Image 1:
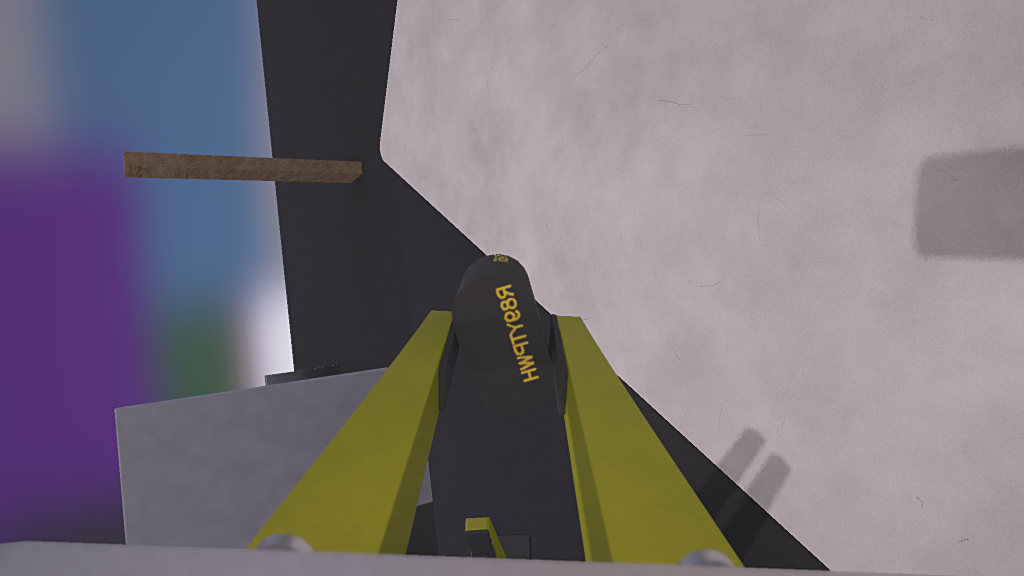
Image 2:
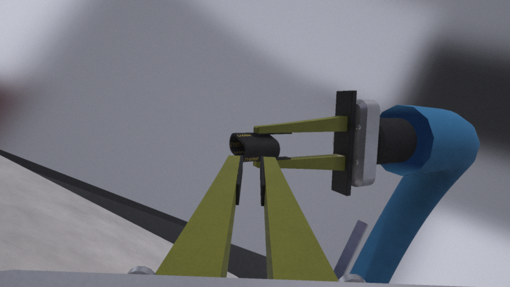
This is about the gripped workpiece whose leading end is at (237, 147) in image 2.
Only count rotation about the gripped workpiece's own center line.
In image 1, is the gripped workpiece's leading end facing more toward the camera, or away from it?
Away
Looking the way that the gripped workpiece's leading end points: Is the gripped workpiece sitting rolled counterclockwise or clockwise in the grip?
Counterclockwise
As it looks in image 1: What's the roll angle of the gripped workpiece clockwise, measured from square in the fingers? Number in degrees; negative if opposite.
-19
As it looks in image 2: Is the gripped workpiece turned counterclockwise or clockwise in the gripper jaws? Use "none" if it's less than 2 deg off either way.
Clockwise
